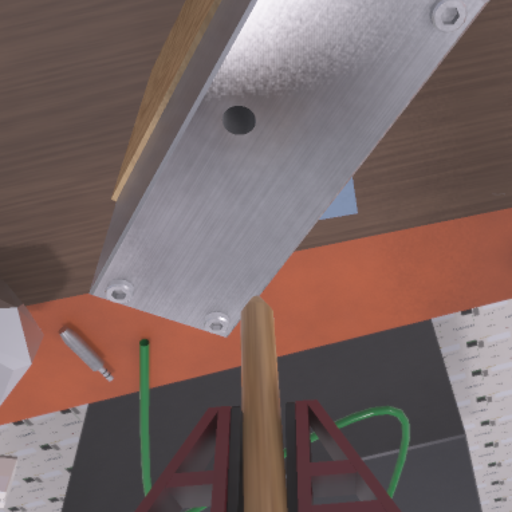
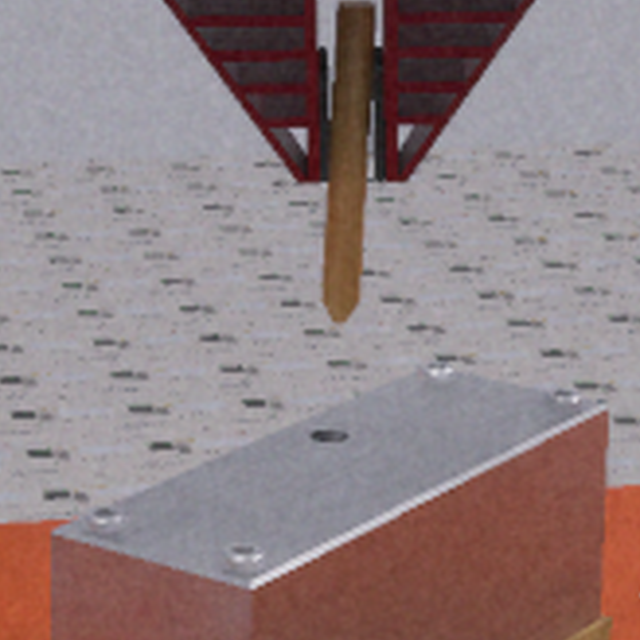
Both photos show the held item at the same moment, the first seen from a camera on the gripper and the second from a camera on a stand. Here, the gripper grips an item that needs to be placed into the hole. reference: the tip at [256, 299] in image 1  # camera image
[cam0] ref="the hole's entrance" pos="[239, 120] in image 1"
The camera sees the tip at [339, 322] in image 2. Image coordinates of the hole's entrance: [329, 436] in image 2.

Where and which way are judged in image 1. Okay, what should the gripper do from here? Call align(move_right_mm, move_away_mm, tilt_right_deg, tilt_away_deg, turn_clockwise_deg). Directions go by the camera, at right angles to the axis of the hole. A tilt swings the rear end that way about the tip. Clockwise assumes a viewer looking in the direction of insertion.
align(-3.8, -22.2, -2, 0, 0)
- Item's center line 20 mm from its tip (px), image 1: [260, 395]
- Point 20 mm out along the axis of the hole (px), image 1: [236, 181]
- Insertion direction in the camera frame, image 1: [-0.10, -0.63, 0.77]
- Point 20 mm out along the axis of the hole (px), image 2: [331, 314]
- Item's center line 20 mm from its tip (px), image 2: [346, 191]
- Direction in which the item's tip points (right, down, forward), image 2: [-0.04, 0.98, 0.21]
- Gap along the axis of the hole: 25.3 mm
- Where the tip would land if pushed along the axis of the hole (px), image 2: [336, 484]
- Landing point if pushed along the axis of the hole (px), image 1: [256, 212]
